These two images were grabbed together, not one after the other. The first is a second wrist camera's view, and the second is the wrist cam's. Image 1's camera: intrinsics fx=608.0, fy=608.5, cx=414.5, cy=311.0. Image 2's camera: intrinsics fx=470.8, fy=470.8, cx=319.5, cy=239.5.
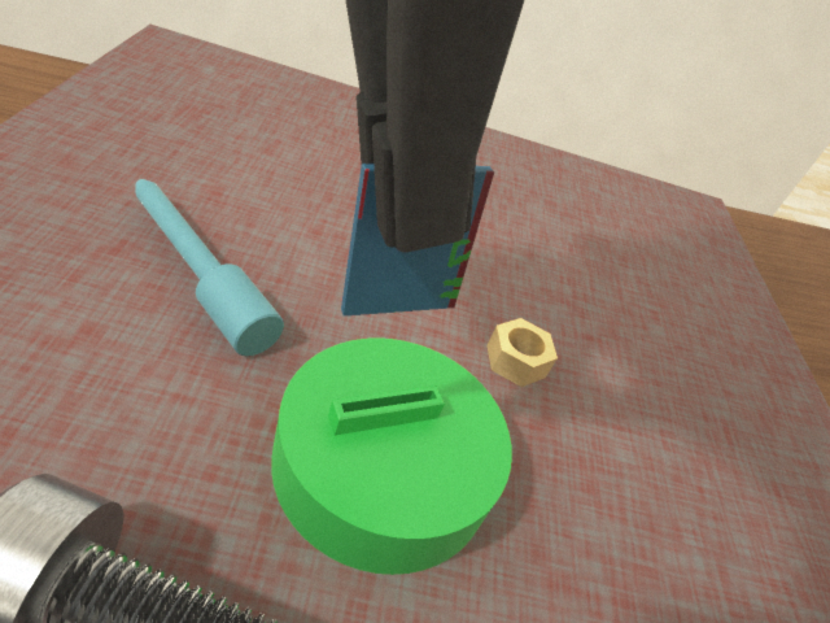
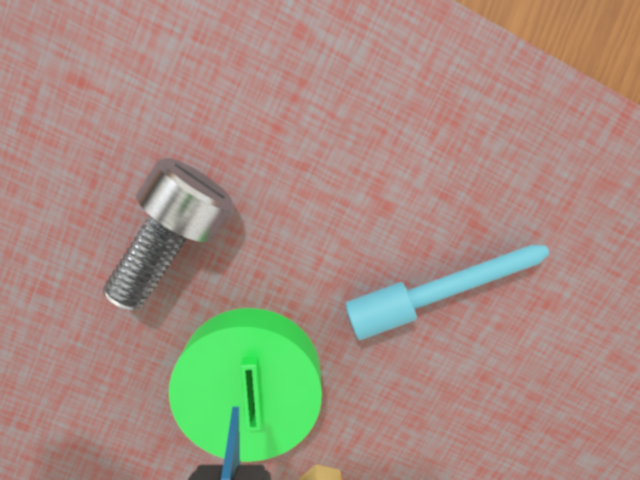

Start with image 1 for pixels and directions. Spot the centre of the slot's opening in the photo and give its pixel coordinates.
[390, 401]
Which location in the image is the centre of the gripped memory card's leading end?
[399, 309]
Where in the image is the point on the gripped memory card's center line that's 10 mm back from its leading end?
[407, 270]
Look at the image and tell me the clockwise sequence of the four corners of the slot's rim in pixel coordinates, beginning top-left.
[340, 403], [433, 390], [437, 398], [344, 412]
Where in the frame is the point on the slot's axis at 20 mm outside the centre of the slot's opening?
[411, 345]
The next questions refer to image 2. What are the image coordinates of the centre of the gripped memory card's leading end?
[236, 441]
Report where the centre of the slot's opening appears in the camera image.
[250, 399]
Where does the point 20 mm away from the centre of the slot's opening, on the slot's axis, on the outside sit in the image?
[243, 433]
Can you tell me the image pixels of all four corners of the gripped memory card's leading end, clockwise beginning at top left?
[232, 406], [239, 405], [240, 476], [233, 476]
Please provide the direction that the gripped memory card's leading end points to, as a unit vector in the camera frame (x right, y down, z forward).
[-0.10, -0.20, 0.98]
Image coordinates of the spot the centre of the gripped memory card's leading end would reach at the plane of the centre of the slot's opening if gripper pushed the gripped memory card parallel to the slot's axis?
[249, 384]
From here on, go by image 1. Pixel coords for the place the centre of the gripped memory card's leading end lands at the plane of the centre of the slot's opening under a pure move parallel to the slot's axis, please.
[367, 405]
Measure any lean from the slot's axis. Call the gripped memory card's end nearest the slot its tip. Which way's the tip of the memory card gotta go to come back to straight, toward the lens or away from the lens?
Away
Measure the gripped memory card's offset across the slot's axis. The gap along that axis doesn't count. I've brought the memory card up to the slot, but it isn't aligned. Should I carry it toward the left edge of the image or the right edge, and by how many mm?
The right edge, 4.9 mm
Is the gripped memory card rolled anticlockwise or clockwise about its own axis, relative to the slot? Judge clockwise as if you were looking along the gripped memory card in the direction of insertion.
Clockwise
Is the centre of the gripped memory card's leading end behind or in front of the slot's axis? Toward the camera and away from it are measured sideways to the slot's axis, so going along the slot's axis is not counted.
In front
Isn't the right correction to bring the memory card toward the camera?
No
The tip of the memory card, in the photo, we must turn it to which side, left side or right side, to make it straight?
left
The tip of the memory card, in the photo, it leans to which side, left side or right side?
right
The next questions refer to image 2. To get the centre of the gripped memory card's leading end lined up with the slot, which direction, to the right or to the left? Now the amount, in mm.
1.8 mm right
